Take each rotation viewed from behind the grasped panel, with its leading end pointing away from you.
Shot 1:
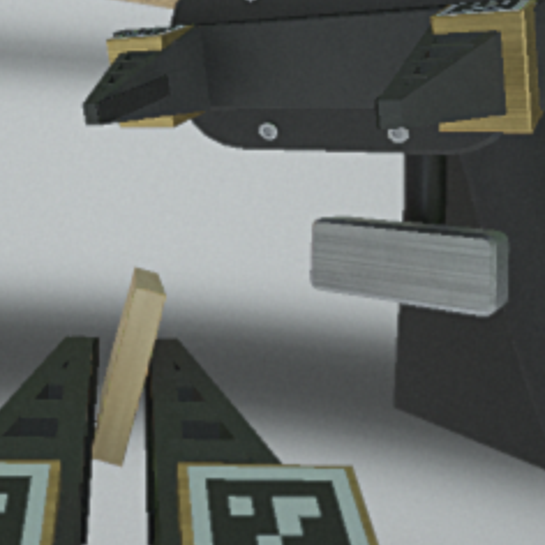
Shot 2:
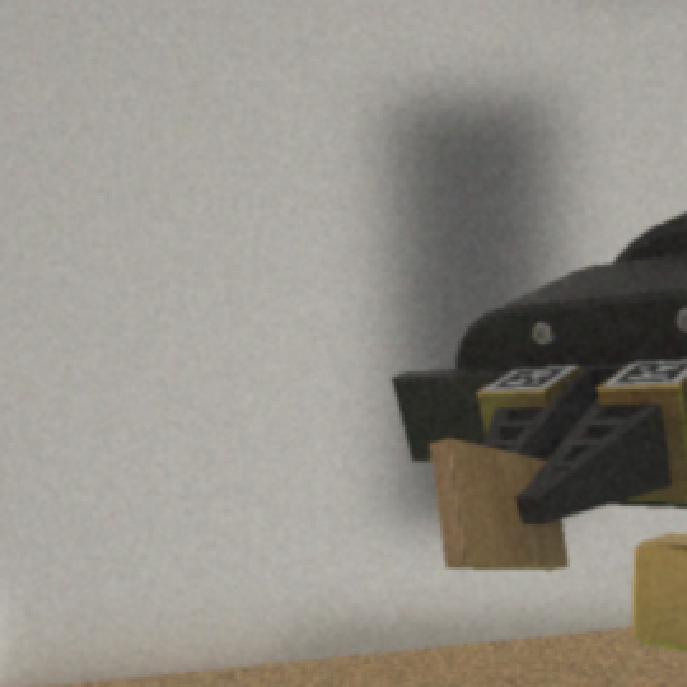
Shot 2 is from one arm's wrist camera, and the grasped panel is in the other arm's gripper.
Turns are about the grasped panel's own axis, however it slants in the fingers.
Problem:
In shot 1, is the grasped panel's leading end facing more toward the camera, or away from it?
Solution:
Away
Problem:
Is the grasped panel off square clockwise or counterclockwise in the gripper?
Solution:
Clockwise
